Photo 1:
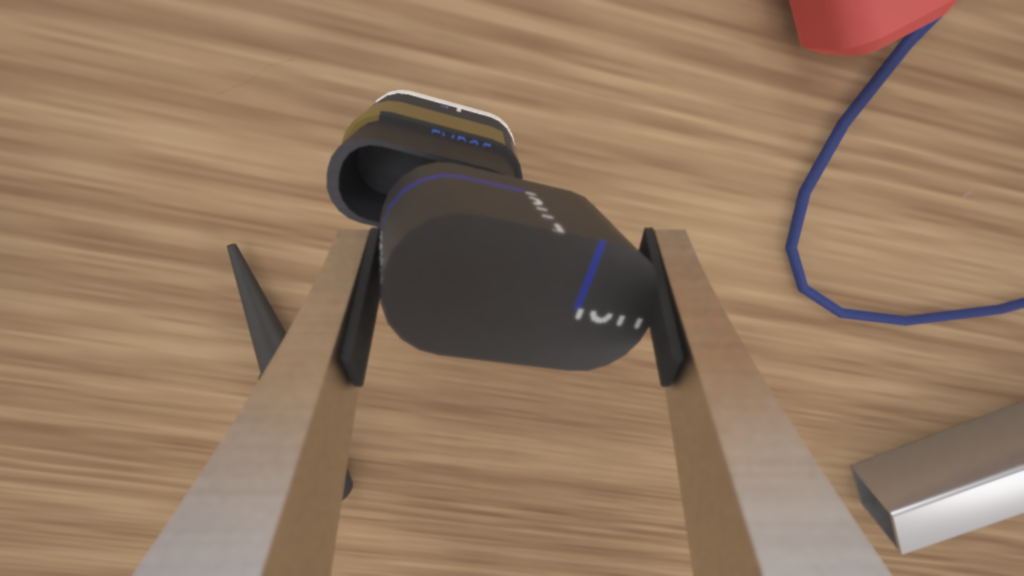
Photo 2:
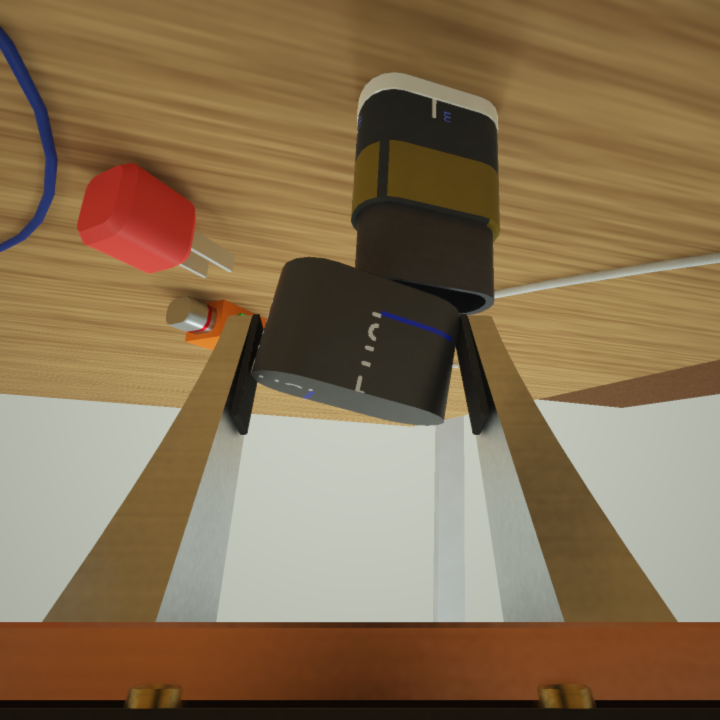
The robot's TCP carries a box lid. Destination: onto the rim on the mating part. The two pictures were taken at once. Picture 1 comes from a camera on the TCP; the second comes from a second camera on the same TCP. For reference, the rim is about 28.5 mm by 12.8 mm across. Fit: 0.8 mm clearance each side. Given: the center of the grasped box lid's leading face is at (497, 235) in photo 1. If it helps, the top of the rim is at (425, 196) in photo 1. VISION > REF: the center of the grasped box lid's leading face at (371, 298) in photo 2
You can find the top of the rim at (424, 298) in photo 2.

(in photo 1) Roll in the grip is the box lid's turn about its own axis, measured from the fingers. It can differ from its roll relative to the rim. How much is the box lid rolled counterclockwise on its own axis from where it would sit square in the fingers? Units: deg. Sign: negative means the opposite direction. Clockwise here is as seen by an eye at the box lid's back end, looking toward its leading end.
-17
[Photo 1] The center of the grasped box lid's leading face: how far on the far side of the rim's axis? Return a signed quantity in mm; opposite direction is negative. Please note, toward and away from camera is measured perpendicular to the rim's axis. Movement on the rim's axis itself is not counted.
4.0
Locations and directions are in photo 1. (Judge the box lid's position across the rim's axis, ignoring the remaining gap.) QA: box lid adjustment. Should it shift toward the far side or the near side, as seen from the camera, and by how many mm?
Near side, 4.0 mm
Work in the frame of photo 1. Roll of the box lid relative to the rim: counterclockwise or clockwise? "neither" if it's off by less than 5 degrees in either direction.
neither
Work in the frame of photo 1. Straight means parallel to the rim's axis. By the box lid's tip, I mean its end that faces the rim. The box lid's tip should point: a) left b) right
b
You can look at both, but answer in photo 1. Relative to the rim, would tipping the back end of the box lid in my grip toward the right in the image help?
No
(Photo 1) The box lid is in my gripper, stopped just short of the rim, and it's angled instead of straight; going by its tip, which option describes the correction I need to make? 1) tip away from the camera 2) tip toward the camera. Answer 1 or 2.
1
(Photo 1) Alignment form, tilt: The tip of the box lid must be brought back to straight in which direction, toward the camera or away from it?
The tip must be brought back 2° away from the camera.
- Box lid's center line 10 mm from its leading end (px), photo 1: (511, 264)
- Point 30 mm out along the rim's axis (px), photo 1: (399, 284)
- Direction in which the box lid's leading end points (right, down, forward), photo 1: [-0.21, -0.47, 0.86]
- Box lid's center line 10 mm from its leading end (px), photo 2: (360, 348)
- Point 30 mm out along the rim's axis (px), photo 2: (421, 452)
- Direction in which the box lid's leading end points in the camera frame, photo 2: [0.21, -0.93, 0.29]
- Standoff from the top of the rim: 2.8 mm
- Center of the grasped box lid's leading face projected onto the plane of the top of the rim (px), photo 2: (372, 284)
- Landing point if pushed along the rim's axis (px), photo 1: (496, 228)
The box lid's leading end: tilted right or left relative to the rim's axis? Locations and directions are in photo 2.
Right
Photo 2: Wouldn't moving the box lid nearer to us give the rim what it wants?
No
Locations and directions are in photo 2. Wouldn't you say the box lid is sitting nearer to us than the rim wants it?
Yes
